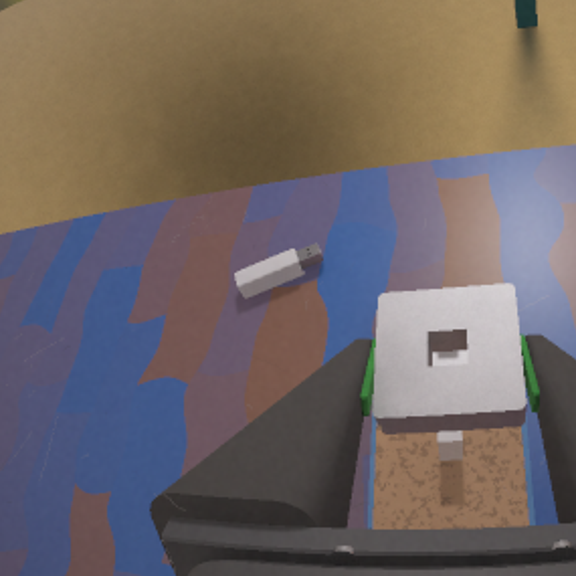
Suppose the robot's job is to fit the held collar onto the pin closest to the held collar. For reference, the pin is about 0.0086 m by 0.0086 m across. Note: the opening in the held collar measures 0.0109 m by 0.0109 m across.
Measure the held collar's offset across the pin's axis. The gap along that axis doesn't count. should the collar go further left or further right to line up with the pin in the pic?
further left
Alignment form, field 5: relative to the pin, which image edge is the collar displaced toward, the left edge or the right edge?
Right edge
